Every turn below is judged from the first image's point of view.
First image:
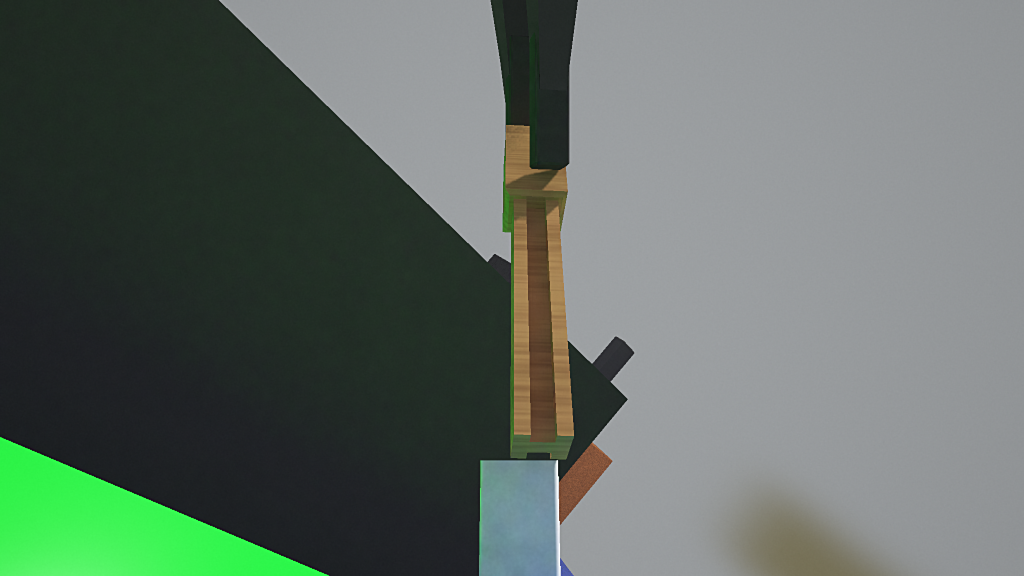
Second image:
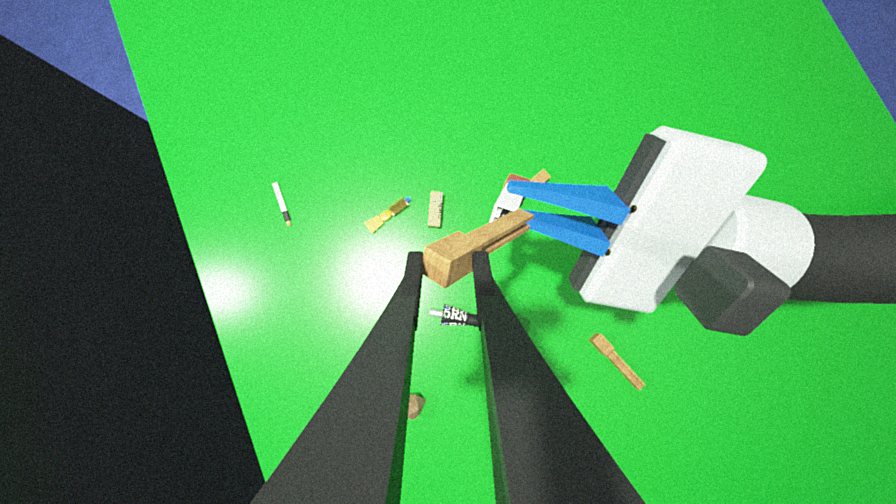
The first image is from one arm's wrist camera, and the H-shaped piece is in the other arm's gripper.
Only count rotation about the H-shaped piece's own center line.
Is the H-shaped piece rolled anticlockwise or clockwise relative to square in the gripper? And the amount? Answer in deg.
Anticlockwise, 12°

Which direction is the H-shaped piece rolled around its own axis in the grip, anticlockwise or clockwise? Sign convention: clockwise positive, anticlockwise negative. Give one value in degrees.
-12
